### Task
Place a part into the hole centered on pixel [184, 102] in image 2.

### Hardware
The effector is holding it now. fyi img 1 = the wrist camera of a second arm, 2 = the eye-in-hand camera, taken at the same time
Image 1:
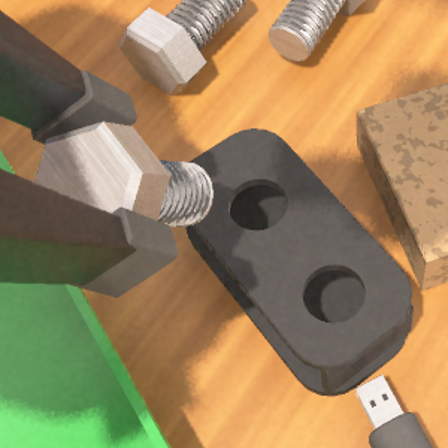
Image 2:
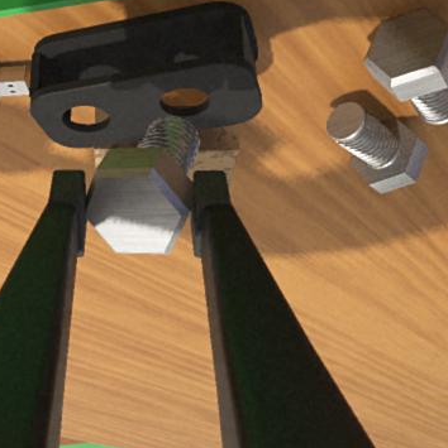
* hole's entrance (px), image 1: (258, 204)
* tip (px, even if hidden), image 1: (187, 194)
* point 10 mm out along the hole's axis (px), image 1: (254, 185)
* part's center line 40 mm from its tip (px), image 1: (82, 189)
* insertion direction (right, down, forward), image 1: [0.00, 0.54, 0.84]
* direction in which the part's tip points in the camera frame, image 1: [0.35, 0.08, 0.93]
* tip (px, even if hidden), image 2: (173, 139)
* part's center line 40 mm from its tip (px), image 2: (133, 213)
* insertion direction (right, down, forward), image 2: [0.00, -0.90, 0.43]
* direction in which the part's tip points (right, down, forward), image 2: [0.29, -0.53, 0.80]
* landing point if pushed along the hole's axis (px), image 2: (172, 70)
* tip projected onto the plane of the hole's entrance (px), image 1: (201, 239)

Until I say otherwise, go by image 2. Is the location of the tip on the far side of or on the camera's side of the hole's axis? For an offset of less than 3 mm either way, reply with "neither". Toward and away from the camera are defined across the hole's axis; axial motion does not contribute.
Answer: camera's side

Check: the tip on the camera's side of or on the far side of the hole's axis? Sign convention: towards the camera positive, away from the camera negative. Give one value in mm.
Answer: 18

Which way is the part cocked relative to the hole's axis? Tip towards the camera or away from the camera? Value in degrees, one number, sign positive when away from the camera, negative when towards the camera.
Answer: 32

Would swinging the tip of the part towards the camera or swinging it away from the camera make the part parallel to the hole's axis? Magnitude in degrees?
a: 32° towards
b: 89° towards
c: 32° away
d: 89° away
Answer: a

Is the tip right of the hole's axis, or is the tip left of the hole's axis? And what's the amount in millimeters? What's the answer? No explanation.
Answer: left, 4 mm

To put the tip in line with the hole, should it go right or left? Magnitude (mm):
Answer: right, 4 mm

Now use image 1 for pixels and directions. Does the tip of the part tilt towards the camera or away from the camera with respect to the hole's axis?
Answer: away
